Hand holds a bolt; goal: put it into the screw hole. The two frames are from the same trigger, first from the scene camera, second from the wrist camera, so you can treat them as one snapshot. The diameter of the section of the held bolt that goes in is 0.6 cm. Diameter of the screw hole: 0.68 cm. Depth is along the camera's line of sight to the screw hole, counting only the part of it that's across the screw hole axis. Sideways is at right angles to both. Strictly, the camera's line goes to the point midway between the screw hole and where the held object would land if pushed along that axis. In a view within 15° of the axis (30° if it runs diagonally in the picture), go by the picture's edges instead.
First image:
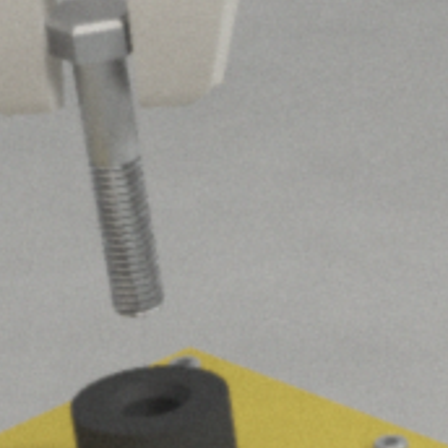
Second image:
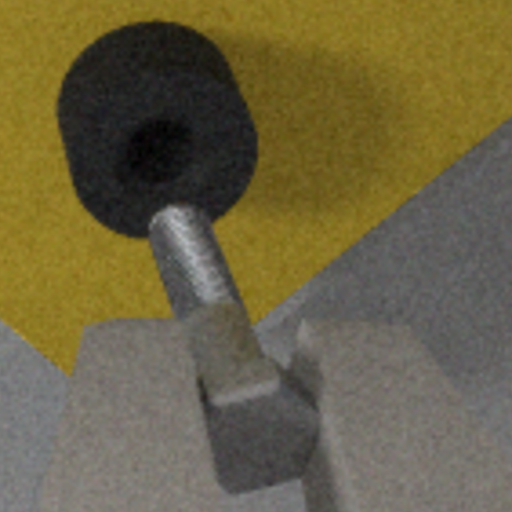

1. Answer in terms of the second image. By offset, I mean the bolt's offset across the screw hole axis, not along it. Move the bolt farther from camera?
No
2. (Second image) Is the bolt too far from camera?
Yes
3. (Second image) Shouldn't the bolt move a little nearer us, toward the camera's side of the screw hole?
Yes
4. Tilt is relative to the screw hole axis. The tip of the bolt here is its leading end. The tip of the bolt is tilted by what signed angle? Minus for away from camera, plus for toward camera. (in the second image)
-2.7°
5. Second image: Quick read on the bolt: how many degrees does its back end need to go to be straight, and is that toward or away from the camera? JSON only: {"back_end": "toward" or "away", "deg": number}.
{"back_end": "away", "deg": 2.7}
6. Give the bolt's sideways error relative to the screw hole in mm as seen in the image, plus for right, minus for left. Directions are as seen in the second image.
-0.8 mm
